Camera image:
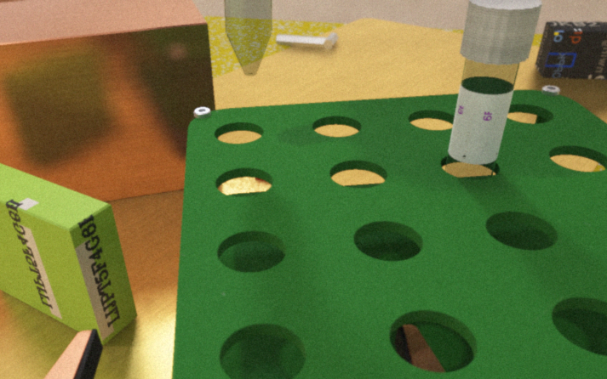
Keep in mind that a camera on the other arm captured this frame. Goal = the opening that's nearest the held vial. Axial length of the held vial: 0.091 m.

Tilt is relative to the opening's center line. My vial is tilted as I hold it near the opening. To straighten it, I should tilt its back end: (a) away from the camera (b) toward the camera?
b
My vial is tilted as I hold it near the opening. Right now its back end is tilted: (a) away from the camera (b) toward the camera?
a
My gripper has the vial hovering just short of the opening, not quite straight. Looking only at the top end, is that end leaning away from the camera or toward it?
Away from the camera.
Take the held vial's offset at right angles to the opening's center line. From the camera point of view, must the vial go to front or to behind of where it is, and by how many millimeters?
To behind, 8 mm
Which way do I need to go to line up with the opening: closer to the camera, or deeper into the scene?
Deeper into the scene.
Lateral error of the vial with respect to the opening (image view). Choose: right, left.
Right
